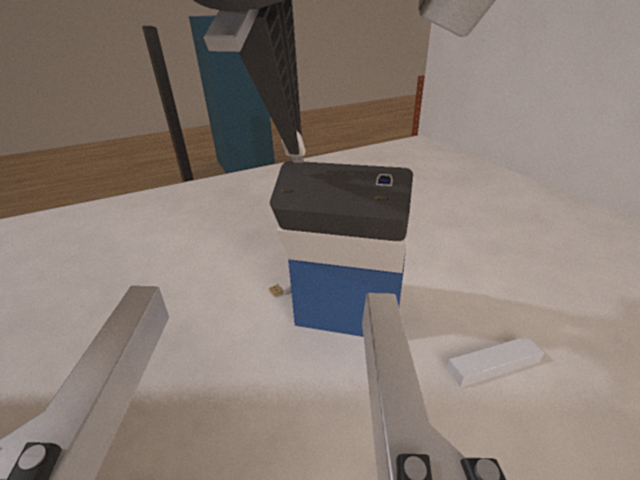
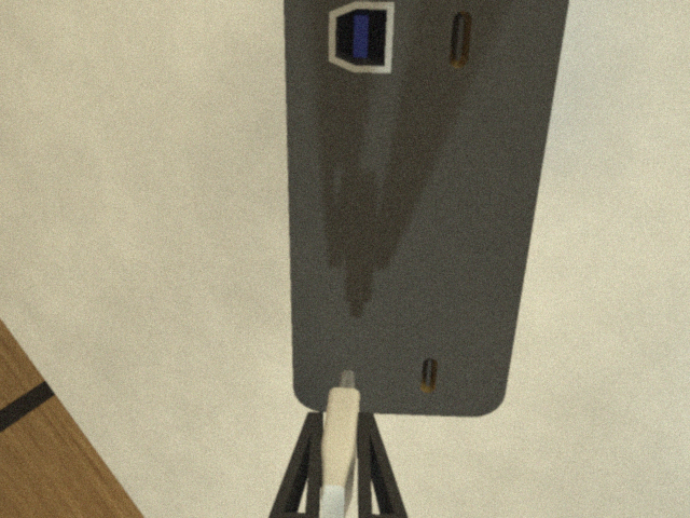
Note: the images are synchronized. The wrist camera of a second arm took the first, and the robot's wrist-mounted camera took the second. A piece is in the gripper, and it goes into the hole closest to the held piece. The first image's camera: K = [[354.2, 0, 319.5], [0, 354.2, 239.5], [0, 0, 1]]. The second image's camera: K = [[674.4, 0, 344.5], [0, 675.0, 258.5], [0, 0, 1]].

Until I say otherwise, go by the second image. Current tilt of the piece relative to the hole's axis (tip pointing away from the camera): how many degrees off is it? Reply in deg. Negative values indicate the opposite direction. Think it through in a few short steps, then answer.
If it were straight, the piece would be seen about 39° from end-on
It's seen about 42° from end-on
Its rear end leans 42 - 39 = 3° away from the camera, so its tip points towards the camera
=> -3
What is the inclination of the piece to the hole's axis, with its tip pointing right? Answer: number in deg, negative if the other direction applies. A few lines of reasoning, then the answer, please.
Tip at (347, 386)
20 mm back along its center line: (337, 472)
If it were straight, that would be at (344, 467)
The difference has a component of 7.6 px left
At about 6.34 px/mm, that's 7.6 / 6.34 = 1.2 mm
Its rear end leans asin(1.2 / 20) = 3° that way, so its tip points right
=> 3
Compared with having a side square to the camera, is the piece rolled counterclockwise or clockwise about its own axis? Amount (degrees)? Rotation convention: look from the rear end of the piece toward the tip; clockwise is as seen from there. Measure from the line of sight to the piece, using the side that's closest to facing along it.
Counterclockwise, 5°
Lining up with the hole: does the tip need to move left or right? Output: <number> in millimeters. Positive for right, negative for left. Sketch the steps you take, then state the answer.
Tip at (347, 386), hole at (429, 375)
Gap along the axis ≈ 12.8 mm
Pushed straight in, it lands at (349, 345)
Its miss has a component of 78.1 px left
Scale that way ≈ 4.96 px/mm
Offset = 78.1 / 4.96 = 15.7 mm
=> 15.7
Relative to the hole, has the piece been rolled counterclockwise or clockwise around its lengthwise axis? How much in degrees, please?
0°
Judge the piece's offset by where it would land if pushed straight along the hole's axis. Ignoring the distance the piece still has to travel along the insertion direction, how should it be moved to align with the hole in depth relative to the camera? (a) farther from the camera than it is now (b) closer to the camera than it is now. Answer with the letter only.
a
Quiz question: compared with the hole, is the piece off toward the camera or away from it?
Toward it
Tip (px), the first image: (298, 161)
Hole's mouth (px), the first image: (287, 190)
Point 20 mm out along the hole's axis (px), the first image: (280, 171)
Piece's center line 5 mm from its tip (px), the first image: (296, 155)
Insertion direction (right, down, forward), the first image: [0.13, 0.50, 0.85]
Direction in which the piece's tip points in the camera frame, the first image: [0.18, 0.56, 0.81]
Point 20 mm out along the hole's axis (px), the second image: (437, 445)
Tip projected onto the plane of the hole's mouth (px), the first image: (301, 173)
